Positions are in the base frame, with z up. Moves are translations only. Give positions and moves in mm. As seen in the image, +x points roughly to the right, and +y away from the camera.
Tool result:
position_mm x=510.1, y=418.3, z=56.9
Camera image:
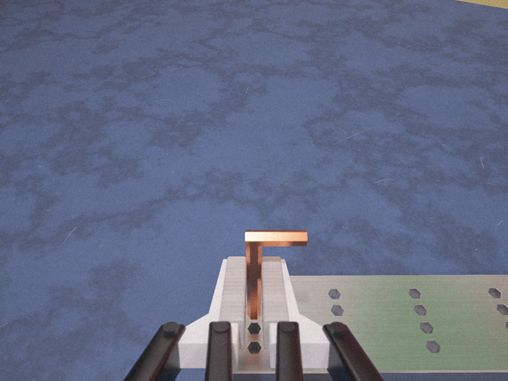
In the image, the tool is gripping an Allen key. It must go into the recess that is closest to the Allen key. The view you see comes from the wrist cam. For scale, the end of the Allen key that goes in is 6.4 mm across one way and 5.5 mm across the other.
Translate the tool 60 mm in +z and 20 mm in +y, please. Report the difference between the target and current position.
x=0.0, y=20.0, z=60.0
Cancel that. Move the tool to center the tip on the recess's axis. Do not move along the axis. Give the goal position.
x=510.4, y=416.2, z=56.9
